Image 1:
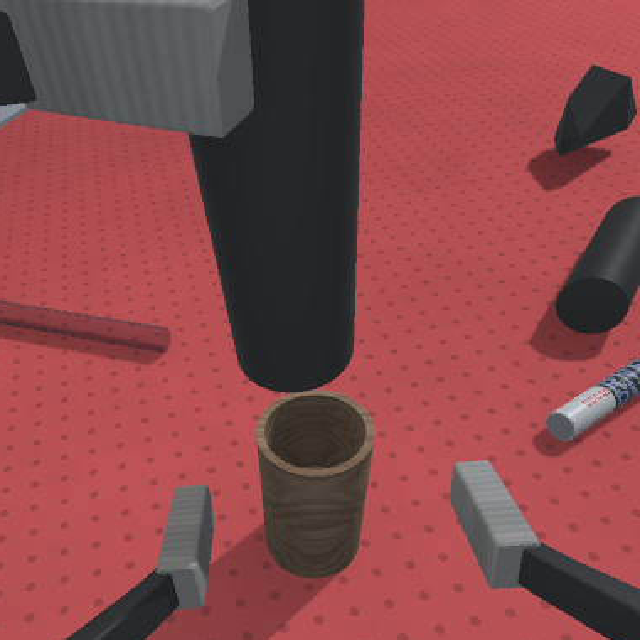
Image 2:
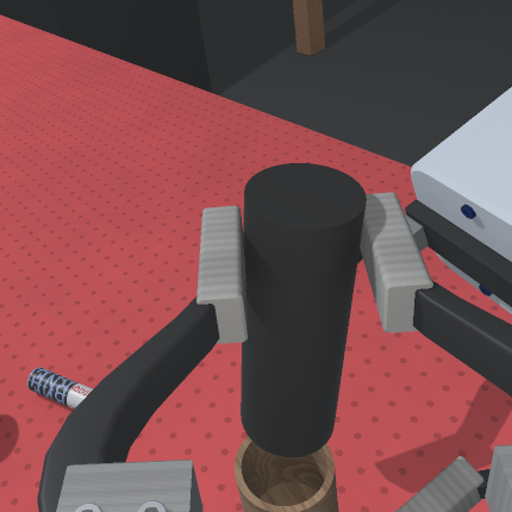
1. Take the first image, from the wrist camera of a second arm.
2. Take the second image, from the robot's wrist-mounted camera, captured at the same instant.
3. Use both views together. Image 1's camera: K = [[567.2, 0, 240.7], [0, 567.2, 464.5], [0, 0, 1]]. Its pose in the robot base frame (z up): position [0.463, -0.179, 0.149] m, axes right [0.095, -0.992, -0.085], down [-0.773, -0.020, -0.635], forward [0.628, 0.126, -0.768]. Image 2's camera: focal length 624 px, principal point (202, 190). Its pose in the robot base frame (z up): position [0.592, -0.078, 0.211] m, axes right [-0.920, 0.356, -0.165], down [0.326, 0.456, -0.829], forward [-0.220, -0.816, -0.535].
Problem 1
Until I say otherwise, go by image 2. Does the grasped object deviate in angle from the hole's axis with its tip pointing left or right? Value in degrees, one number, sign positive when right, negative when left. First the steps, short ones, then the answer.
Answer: Tip at (287, 415)
50 mm back along its center line: (299, 263)
If it were straight, that would be at (265, 266)
The difference has a component of 33.6 px right
At about 4.71 px/mm, that's 33.6 / 4.71 = 7.1 mm
Its top leans asin(7.1 / 50) = 8° that way, so its tip points left
Answer: -8

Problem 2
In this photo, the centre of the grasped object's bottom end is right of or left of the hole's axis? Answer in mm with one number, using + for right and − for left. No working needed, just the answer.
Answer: 2.9

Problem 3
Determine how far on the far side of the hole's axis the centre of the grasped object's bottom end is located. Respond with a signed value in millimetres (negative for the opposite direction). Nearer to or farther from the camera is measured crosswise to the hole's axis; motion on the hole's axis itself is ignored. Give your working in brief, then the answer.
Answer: Image 2: tip at (287, 415), hole at (283, 464)
Image 1: tip at (294, 347), hole at (314, 430)
Let g be the gap along the axis, d the offset away from image 2's camera, and s the offset to the right in image 2
s ≈ 2.9 mm
In image 2 it looks 11.3 mm out along the axis: 0.55 g + 0.84 d - 0.01 s = 11.3
In image 1 it looks 16.8 mm out along the axis: 0.68 g - 0.25 d - 0.69 s = 16.8
Solving: g = 26.3 mm, d = -3.7 mm
Answer: -3.7
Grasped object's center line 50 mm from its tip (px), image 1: (269, 79)
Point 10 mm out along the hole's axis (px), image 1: (315, 400)
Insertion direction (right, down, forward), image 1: [0.08, 0.63, 0.77]
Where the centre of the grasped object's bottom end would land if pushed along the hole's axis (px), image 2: (296, 475)
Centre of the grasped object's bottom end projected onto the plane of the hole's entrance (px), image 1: (295, 434)

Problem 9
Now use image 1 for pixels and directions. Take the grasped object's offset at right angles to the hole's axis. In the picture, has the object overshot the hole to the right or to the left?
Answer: It has overshot to the left.

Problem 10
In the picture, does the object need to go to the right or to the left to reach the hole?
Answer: It needs to go to the right.
